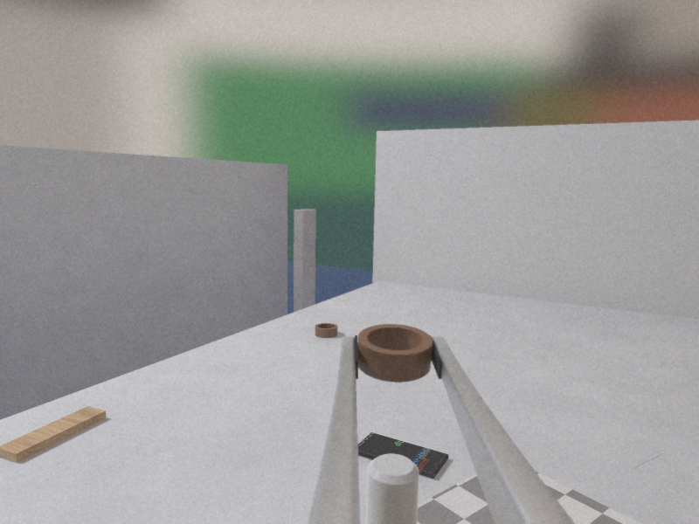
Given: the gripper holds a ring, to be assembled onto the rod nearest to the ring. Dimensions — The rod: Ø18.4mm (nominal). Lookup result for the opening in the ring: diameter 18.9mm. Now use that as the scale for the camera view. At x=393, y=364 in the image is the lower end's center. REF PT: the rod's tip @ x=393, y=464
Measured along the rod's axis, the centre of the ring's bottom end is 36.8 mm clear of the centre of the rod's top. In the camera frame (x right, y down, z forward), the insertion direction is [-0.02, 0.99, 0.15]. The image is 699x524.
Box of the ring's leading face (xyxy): [357, 348, 430, 382]
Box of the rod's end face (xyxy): [373, 453, 413, 475]
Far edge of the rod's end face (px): x=393, y=453
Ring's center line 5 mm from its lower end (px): x=394, y=351
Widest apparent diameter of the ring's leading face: 73 px
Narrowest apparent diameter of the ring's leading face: 33 px
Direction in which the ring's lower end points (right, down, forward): [-0.02, 0.96, 0.27]
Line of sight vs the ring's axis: 63°
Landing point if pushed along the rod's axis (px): x=390, y=463
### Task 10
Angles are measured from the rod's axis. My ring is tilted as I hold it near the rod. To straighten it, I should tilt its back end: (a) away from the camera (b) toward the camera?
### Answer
a
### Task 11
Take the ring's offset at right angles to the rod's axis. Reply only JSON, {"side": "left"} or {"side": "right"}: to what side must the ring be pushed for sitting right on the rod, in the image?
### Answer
{"side": "right"}
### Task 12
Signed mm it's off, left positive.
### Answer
1 mm
